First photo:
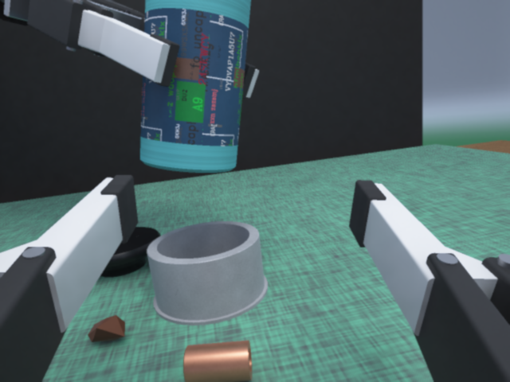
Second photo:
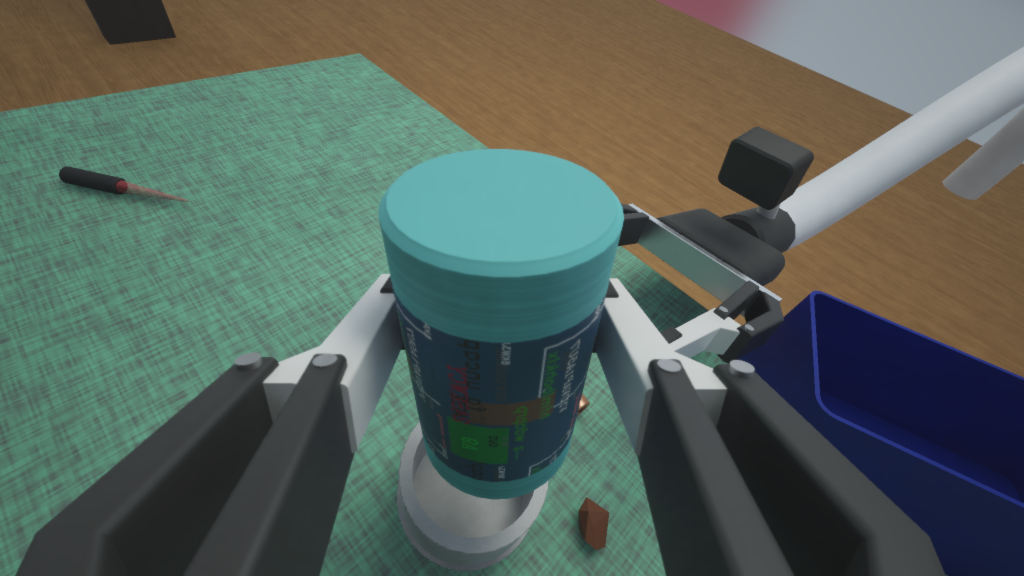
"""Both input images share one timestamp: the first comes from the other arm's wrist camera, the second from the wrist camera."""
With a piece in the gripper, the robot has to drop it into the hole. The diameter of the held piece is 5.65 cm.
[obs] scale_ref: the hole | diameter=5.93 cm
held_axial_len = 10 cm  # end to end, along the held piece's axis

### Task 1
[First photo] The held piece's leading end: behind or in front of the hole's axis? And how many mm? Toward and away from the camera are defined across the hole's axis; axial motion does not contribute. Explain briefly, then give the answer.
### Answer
The first photo: bottom at (188, 164), hole at (203, 239)
The second photo: bottom at (497, 426), hole at (476, 466)
Let g be the gap along the axis, d the offset away from the first photo's camera, and s the offset to the right in the first photo
s ≈ -2.2 mm
In the first photo it looks 45.7 mm out along the axis: 0.94 g + 0.34 d = 45.7
In the second photo it looks 16.0 mm out along the axis: 0.31 g - 0.84 d + 0.44 s = 16.0
Solving: g = 49.3 mm, d = -2.0 mm
So: in front, 2.0 mm

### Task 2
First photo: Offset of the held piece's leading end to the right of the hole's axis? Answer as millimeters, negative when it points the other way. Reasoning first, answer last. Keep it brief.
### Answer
Bottom at (188, 164), hole at (203, 239)
Gap along the axis ≈ 49.3 mm
Pushed straight in, it lands at (200, 240)
Its miss has a component of 3.5 px to the left
Scale that way ≈ 1.59 px/mm
Offset = 3.5 / 1.59 = 2.2 mm
So: -2.2

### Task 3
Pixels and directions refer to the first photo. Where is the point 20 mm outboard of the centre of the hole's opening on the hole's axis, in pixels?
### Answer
(199, 209)

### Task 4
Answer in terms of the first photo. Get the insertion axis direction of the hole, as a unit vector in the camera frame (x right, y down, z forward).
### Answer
[0.11, 0.97, 0.23]

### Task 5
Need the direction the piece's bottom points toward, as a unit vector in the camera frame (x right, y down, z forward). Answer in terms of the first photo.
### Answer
[-0.10, 0.97, 0.21]

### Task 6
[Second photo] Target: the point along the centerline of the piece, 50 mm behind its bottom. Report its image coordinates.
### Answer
(499, 338)

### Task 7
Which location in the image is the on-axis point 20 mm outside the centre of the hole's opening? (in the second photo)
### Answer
(481, 451)

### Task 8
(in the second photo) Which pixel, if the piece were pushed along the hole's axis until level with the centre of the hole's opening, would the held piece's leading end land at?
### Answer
(482, 466)

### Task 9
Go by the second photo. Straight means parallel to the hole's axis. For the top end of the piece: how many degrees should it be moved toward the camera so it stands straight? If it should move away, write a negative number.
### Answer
+6°

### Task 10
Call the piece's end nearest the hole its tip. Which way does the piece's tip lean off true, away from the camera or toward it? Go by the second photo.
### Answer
Toward
